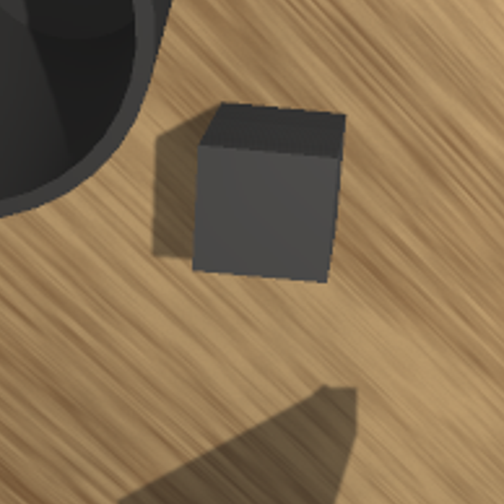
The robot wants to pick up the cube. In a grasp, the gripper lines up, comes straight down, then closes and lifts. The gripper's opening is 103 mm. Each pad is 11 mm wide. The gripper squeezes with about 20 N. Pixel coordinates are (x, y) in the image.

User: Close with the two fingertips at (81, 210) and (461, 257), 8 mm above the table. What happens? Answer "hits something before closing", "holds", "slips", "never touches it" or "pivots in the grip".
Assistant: holds
